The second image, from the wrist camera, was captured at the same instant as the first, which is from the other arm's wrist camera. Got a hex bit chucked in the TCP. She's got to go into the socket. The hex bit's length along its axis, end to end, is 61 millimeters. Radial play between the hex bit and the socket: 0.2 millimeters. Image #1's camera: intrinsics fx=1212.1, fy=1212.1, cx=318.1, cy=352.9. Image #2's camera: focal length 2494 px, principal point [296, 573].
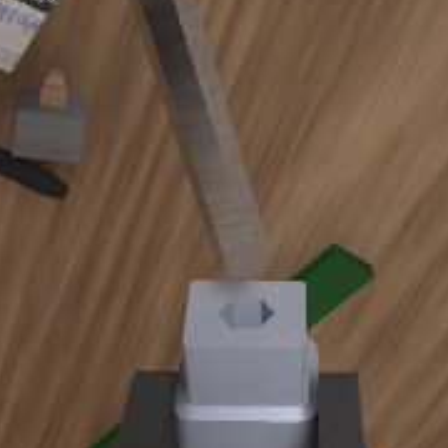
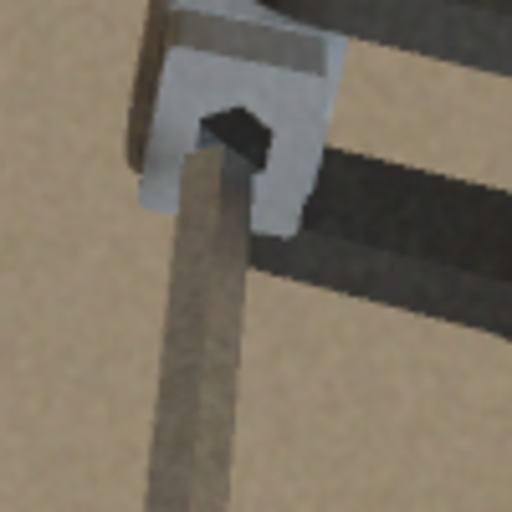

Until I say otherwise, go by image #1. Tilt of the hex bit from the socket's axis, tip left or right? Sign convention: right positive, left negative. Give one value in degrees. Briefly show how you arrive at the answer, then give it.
Tip at [245, 263]
30 mm back along its center line: [166, 12]
If it were straight, that would be at [237, 4]
The difference has a component of 71.9 px left
At about 10.44 px/mm, that's 71.9 / 10.44 = 6.9 mm
Its rear end leans asin(6.9 / 30) = 13° that way, so its tip points right
So: +13
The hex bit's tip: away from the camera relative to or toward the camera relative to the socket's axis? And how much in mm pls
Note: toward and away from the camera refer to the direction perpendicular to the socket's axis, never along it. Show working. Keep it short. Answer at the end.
Image #1: tip at [245, 263], socket at [246, 312]
Image #2: tip at [216, 173], socket at [233, 144]
Let g be the gap along the axis, d the offset away from image #1's camera, and s the offset to the right in image #1
s ≈ 0.1 mm
In image #1 it looks 5.6 mm out along the axis: 0.8 g + 0.6 d = 5.6
In image #2 it looks -1.1 mm across the axis (right is positive): -0.99 d + 0.11 s = -1.1
Solving: g = 6.2 mm, d = 1.1 mm
So: away, 1.1 mm
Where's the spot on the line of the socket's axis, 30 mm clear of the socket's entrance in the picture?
[238, 68]
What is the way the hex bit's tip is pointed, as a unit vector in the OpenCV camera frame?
[0.22, 0.76, 0.62]
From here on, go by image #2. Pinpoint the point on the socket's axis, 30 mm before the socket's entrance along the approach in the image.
[226, 323]
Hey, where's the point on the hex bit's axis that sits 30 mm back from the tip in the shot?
[190, 447]
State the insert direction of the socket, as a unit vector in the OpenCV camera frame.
[-0.01, -0.54, 0.84]
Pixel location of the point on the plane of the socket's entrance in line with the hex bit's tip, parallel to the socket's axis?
[218, 141]
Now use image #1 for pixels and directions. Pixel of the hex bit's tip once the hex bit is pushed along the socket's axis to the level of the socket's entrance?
[246, 306]
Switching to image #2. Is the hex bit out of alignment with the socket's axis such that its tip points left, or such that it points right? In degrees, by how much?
right, 2°
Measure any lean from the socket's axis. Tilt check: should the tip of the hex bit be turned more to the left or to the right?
left
